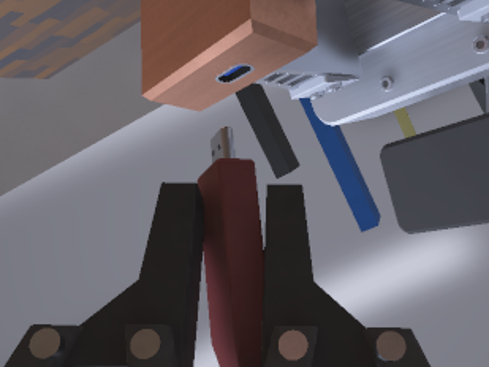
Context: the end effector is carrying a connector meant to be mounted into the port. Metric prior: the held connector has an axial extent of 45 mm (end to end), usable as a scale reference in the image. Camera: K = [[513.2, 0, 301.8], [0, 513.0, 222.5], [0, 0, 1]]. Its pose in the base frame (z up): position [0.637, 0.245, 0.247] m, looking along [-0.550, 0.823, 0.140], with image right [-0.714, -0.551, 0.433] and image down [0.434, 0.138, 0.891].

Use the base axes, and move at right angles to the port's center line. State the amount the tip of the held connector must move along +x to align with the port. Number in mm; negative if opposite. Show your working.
Move right ≈ 3.0 mm, along [-0.80, -0.44, 0.42]
Move farther from the camera ≈ 0.0 mm, along [-0.39, 0.90, 0.20]
x: 3.0 × -0.8 + 0.0 × -0.39 = -2.4 mm
Answer: -2.4
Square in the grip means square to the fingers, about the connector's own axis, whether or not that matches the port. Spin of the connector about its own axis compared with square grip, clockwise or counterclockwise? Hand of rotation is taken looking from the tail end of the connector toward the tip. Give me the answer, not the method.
clockwise
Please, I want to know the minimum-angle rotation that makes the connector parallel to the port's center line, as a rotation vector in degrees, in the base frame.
[-3, 2, 1]
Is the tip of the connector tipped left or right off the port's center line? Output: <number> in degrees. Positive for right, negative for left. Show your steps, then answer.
Tip at x=220, y=133
30 mm back along its center line: x=235, y=289
If it were straight, that would be at x=226, y=290
The difference has a component of 10.0 px right
At about 5.47 px/mm, that's 10.0 / 5.47 = 1.8 mm
Its tail end leans asin(1.8 / 30) = 3° that way, so its tip points left
Answer: -3
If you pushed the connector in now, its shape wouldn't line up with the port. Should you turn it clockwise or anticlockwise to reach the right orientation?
Turn it clockwise.
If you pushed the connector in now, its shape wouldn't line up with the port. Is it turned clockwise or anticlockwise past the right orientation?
It's turned anticlockwise past it.
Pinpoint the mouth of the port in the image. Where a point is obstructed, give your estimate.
x=234, y=73
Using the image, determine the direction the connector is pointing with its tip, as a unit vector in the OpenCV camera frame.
[-0.12, -0.98, 0.15]
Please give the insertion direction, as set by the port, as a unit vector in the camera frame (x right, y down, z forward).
[-0.05, -0.99, 0.13]
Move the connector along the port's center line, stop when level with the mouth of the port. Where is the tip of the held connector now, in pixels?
x=219, y=73
